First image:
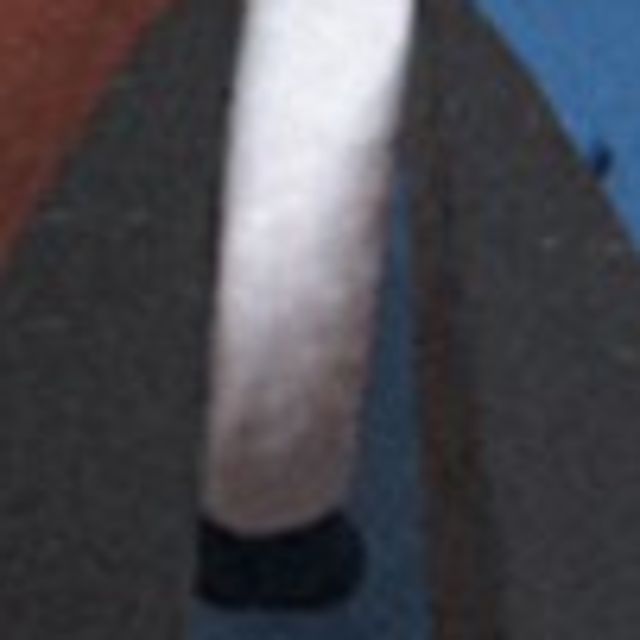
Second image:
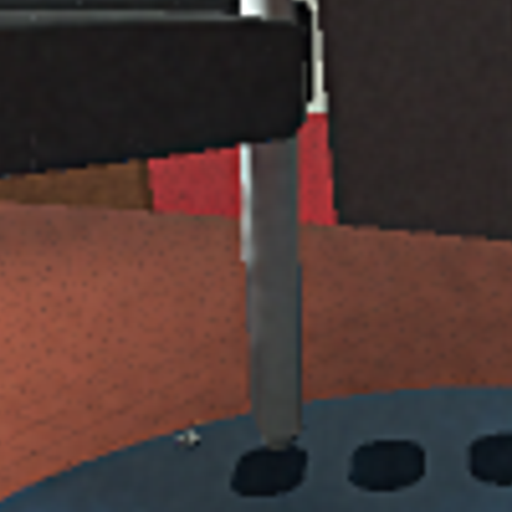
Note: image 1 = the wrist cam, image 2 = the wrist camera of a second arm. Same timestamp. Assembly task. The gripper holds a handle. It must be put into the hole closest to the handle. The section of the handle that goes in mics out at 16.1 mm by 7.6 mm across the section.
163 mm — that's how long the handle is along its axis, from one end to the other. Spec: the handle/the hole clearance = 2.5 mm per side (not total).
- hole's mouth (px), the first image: (274, 556)
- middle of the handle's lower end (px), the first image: (274, 510)
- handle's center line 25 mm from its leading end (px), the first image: (291, 357)
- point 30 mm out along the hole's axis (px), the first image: (266, 399)
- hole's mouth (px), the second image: (269, 469)
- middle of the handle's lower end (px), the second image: (276, 436)
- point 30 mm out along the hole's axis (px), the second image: (250, 302)
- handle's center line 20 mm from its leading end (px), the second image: (273, 328)
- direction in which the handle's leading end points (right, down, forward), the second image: [-0.01, 0.87, 0.50]
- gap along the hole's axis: 6.2 mm
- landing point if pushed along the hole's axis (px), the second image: (280, 469)
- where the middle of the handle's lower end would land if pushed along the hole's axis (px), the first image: (276, 540)

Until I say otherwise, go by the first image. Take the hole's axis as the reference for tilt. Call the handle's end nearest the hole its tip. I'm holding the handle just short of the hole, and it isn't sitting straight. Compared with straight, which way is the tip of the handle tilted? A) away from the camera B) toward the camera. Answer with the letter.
B

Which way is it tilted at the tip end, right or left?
left

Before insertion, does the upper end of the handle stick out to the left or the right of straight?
right

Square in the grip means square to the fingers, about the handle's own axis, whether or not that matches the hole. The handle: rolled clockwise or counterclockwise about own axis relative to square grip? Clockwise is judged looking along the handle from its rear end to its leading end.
counterclockwise

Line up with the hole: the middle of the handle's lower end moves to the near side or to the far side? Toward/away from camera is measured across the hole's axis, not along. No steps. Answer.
near side

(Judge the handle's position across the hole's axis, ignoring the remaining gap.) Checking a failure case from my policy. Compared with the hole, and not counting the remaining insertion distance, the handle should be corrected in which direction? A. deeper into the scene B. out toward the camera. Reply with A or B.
B

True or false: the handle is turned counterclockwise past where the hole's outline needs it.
True

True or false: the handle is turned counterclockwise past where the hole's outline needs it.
True

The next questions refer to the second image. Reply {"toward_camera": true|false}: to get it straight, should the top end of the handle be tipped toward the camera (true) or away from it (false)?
{"toward_camera": false}

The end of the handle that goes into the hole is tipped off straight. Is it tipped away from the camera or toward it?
away
